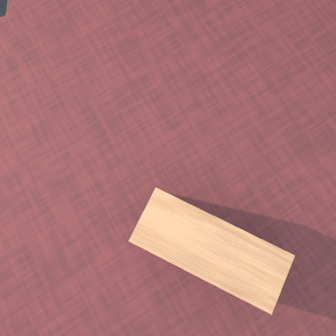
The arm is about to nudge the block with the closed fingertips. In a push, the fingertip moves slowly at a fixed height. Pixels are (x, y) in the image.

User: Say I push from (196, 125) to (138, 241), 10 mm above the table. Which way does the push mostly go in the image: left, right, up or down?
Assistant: down

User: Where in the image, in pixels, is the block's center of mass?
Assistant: (211, 245)

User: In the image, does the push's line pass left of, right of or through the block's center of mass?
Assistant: Left of it

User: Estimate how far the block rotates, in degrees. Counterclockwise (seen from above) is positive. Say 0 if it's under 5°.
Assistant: 52
